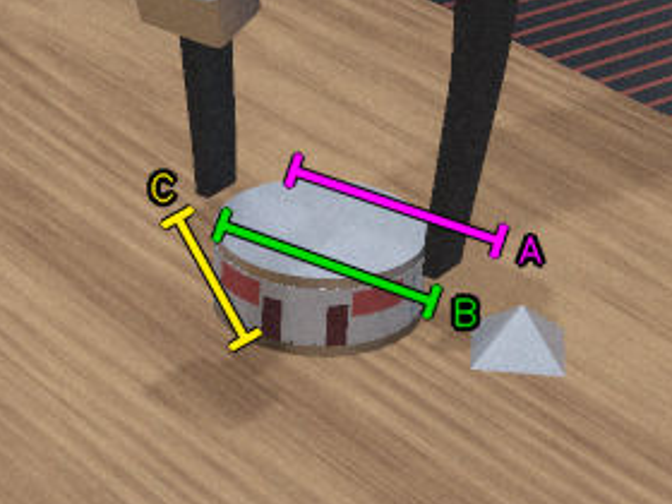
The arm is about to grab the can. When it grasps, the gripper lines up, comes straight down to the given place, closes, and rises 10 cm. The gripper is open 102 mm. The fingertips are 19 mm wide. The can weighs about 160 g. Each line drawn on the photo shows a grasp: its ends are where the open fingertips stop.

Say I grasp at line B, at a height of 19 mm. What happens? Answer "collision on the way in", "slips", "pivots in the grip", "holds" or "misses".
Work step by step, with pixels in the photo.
Open fingertips: (221, 225) and (432, 301)
Way in: clear.
The fingers overlap it by 16 mm from their tips.
Width at the pads: 84 mm
Once gripped, the pads press on it head-on.
Weight: about 160 g
Center of mass: (319, 265), 1 mm horizontally from the middle of where it's gripped
The pads can hold that.
Answer: holds
